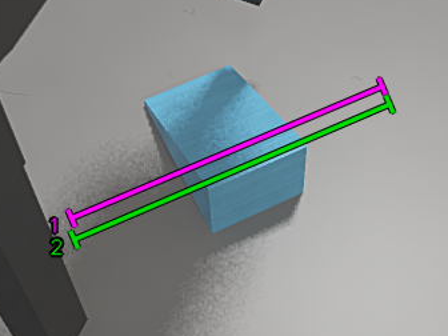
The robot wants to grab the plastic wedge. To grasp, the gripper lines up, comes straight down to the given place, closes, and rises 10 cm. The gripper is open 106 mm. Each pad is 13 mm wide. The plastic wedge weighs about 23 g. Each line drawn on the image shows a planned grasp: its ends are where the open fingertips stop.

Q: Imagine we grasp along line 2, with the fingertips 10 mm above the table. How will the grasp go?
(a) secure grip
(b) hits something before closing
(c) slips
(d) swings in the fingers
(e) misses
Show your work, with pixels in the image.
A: Open fingertips: (74, 239) and (389, 104)
Way in: clear.
The fingers overlap it by 17 mm from their tips.
Width at the pads: 30 mm
Once gripped, the pads press on it head-on.
Weight: about 23 g
Center of mass: (230, 148), 8 mm horizontally from the middle of where it's gripped
The pads can hold that.
Answer: a
